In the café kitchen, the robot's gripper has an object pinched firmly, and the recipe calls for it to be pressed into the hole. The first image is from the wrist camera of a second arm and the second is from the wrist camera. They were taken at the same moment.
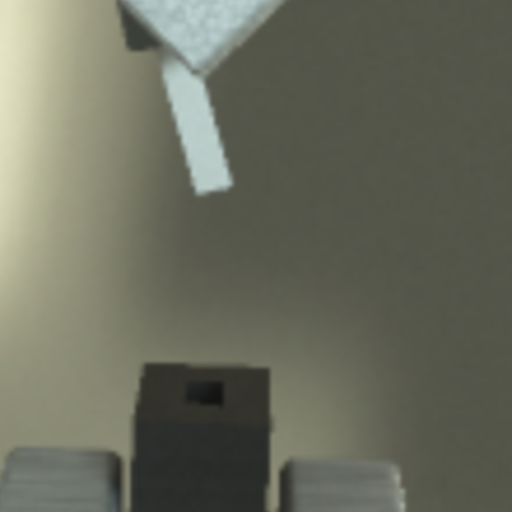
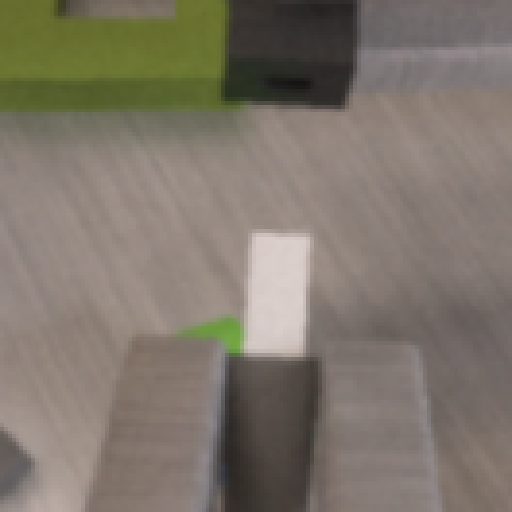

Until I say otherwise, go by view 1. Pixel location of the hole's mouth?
[204, 392]
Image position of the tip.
[212, 184]
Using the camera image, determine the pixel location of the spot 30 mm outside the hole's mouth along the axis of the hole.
[213, 121]
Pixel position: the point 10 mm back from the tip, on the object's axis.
[187, 93]
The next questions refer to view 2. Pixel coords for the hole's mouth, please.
[287, 83]
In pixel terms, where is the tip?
[281, 234]
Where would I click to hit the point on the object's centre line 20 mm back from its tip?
[272, 383]
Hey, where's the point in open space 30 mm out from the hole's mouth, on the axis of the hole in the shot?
[279, 282]
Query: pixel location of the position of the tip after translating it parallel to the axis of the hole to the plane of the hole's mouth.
[287, 83]
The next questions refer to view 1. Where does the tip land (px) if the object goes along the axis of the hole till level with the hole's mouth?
[205, 392]
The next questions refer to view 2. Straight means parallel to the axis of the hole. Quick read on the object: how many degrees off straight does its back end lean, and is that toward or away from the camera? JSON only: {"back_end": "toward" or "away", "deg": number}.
{"back_end": "away", "deg": 17}
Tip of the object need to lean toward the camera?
No
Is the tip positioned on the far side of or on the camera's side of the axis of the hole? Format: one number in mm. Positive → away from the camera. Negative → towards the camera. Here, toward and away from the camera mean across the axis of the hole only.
-0.1
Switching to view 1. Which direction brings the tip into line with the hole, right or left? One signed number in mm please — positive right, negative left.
-0.1
